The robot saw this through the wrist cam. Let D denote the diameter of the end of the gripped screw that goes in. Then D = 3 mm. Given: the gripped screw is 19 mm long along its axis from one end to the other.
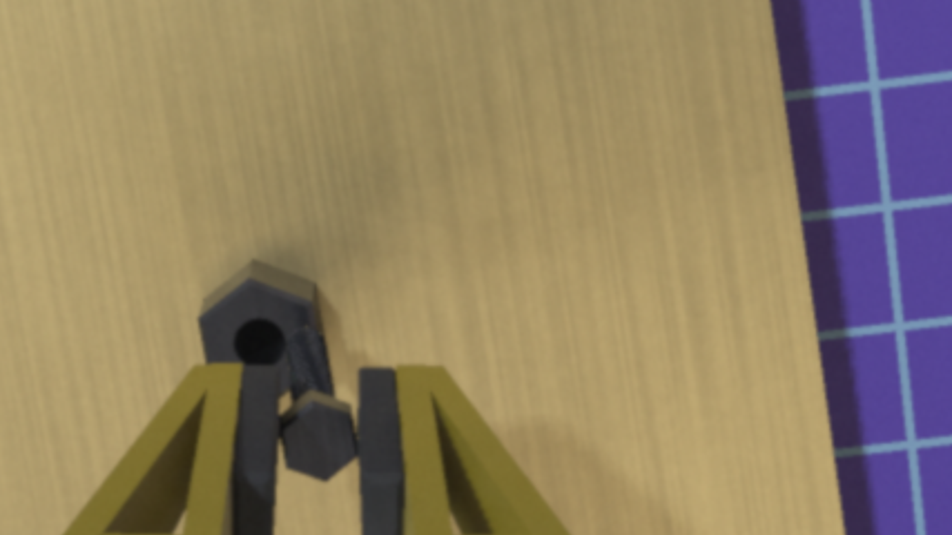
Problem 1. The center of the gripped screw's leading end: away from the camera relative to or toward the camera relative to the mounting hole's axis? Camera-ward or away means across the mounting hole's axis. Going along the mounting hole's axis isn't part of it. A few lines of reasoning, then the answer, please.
Tip at (306, 346), mounting hole at (259, 343)
Gap along the axis ≈ 3.3 mm
Pushed straight in, it lands at (308, 332)
Its miss has a component of 21.2 px toward the camera
Scale that way ≈ 13.36 px/mm
Offset = 21.2 / 13.36 = 1.6 mm
Answer: toward
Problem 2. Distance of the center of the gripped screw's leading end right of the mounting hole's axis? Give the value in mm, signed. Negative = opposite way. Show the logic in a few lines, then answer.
Tip at (306, 346), mounting hole at (259, 343)
Gap along the axis ≈ 3.3 mm
Pushed straight in, it lands at (308, 332)
Its miss has a component of 45.5 px right
Scale that way ≈ 13.84 px/mm
Offset = 45.5 / 13.84 = 3.3 mm
Answer: 3.3
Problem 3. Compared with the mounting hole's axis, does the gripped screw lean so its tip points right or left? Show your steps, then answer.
Tip at (306, 346)
10 mm back along its center line: (312, 393)
If it were straight, that would be at (297, 393)
The difference has a component of 14.2 px right
At about 15.16 px/mm, that's 14.2 / 15.16 = 0.9 mm
Its tail end leans asin(0.9 / 10) = 5° that way, so its tip points left
Answer: left
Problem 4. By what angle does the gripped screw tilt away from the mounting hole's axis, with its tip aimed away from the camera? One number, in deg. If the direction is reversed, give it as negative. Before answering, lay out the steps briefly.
If it were straight, the gripped screw would be seen about 18° from end-on
It's seen about 18° from end-on
Its tail end leans 18 - 18 = 0°
Answer: 0
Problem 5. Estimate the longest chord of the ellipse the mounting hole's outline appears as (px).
53
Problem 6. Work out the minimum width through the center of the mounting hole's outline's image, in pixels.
51
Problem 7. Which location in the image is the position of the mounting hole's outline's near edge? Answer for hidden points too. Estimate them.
(264, 318)
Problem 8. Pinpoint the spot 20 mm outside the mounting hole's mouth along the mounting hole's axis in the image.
(235, 441)
